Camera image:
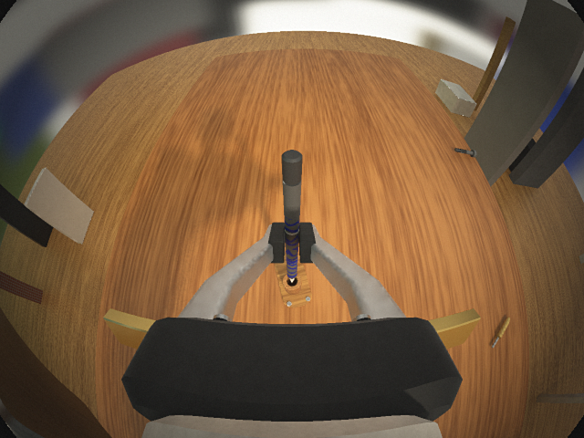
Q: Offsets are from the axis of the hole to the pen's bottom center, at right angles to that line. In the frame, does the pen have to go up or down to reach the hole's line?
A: It has to go up in the frame.
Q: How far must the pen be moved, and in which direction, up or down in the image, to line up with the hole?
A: 1.6 mm up
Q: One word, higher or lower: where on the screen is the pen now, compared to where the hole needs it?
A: lower
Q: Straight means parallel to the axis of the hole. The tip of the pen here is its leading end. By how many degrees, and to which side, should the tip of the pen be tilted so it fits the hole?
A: 2° to the right
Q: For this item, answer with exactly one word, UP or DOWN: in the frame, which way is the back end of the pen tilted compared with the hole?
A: UP
